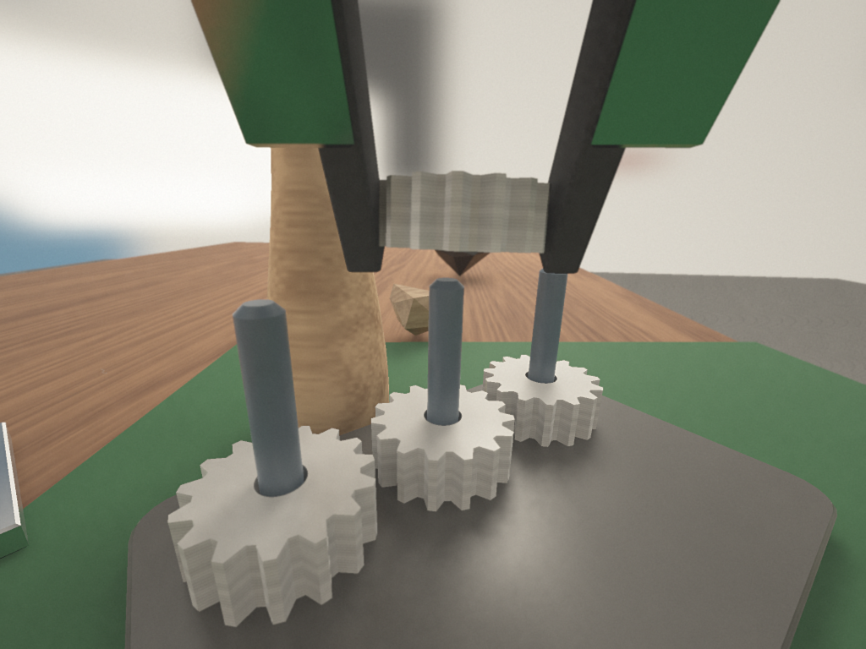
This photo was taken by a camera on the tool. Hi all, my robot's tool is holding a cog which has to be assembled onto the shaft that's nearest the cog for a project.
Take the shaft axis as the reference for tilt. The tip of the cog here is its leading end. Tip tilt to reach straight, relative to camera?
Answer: 4.3° away from the camera.
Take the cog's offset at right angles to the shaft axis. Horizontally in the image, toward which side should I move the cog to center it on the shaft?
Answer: The left.
